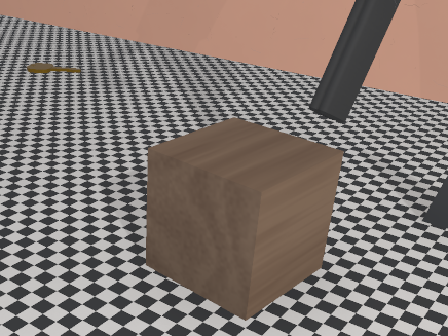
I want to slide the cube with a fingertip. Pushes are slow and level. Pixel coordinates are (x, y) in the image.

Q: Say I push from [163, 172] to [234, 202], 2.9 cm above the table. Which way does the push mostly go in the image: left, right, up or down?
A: right

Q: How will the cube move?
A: It slides, and turns clockwise by about 15° (seen from above).
